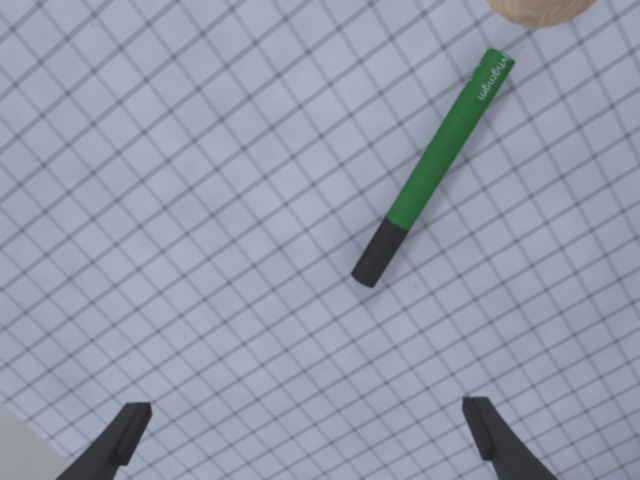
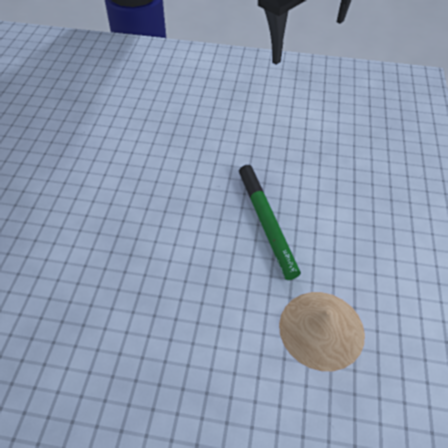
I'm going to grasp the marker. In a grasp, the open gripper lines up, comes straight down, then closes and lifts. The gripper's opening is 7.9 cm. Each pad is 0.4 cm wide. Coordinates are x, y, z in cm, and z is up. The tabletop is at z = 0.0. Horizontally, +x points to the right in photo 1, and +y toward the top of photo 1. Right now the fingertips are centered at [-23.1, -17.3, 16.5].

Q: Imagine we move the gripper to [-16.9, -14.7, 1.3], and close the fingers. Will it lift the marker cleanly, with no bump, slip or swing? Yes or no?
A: No

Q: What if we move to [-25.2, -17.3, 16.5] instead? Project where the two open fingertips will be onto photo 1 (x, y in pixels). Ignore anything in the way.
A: [71, 407] and [379, 402]

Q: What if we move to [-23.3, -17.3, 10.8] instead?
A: [198, 304] and [412, 300]

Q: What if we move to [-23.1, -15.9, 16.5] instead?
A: [145, 360] and [467, 355]

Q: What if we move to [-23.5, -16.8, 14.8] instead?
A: [154, 353] and [430, 348]

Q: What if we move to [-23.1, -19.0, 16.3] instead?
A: [162, 454] and [453, 450]

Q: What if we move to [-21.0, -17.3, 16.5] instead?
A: [234, 407] and [544, 402]

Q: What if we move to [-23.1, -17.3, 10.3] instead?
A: [207, 298] and [416, 294]

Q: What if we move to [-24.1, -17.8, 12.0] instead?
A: [166, 332] and [393, 328]
